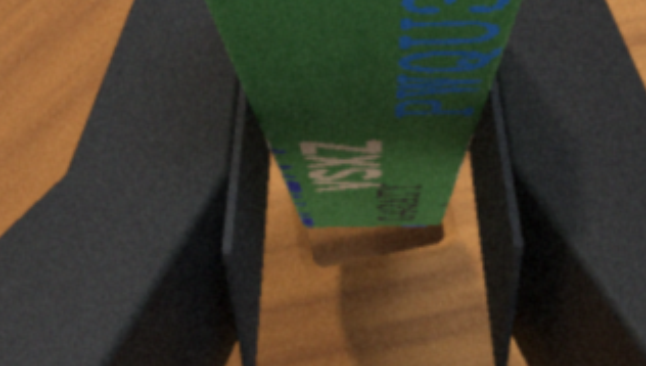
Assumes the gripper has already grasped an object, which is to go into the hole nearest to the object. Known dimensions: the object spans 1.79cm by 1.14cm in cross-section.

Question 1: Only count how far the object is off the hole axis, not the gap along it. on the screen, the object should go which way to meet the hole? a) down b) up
a
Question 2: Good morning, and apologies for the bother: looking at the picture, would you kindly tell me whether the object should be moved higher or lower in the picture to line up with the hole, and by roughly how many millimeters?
Lower, by 1.0 mm
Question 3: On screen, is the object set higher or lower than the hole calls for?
higher
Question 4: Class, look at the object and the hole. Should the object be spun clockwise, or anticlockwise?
anticlockwise
